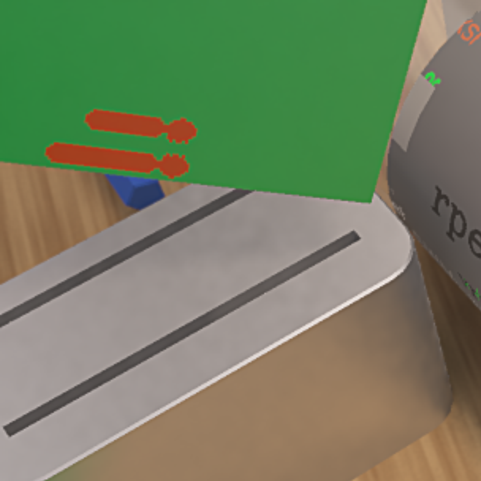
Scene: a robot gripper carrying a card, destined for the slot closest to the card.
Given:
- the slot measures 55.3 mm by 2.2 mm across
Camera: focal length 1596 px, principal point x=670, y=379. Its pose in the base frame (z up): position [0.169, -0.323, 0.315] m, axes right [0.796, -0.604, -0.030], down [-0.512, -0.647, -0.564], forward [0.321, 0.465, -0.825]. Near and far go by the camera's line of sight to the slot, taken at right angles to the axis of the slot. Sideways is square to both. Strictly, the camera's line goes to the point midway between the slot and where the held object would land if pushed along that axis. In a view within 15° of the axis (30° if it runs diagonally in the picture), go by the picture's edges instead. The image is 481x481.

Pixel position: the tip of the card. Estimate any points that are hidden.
x=169, y=180
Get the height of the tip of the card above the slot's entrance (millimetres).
27.8
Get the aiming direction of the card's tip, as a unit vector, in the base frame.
[-0.55, -0.14, -0.83]
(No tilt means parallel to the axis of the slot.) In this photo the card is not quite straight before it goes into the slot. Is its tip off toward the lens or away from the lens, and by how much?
Toward the lens, 15°
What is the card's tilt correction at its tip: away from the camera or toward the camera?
The tip needs 15° away from the camera.
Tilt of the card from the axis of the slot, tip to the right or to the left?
left
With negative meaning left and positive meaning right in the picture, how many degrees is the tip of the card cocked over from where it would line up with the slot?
-31°
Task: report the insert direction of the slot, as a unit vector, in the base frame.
[0.00, 0.00, -1.00]
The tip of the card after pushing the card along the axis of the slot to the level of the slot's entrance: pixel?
x=226, y=311
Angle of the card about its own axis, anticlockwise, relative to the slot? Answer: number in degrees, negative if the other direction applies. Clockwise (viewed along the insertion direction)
-15
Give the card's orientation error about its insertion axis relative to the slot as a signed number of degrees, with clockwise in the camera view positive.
15°
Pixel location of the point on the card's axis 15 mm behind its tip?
x=192, y=71
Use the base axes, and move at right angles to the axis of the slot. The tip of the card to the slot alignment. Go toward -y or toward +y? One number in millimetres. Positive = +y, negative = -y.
0.5
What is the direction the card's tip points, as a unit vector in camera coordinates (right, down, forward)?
[-0.33, 0.83, 0.44]
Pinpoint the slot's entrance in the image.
x=188, y=329
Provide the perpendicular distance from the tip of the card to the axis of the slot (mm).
5.7
